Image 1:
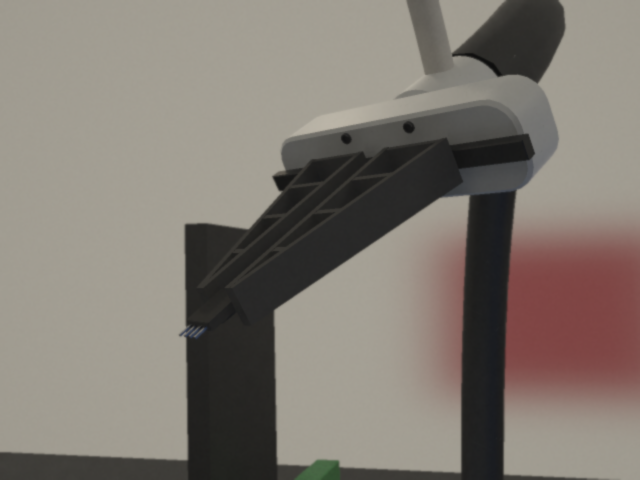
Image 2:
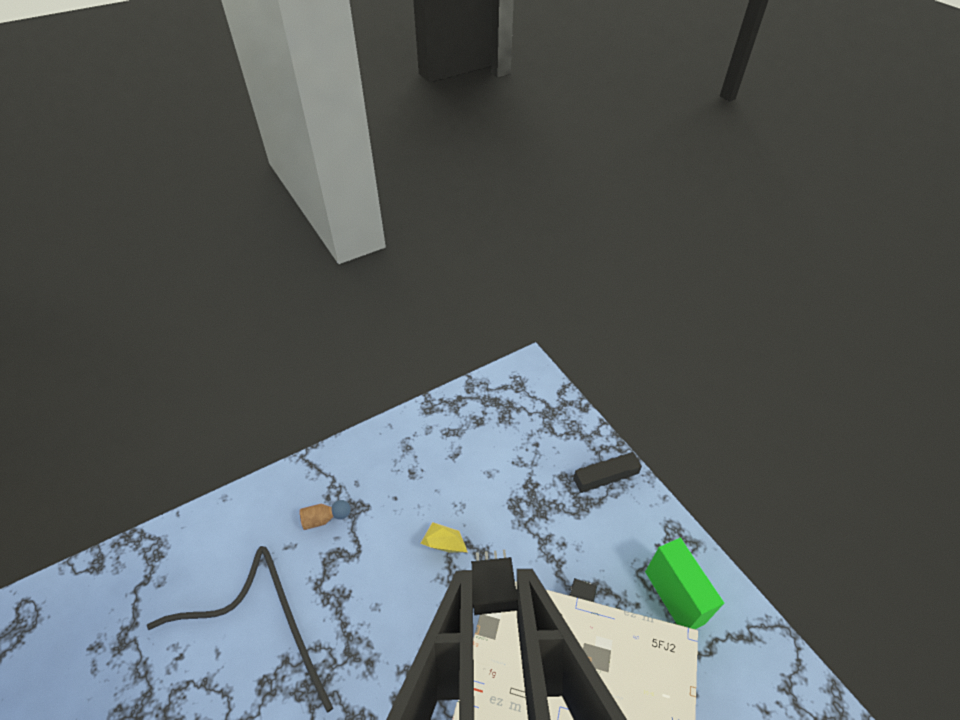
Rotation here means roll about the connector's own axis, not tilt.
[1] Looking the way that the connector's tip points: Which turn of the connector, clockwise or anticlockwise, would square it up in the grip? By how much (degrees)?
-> 4 degrees clockwise
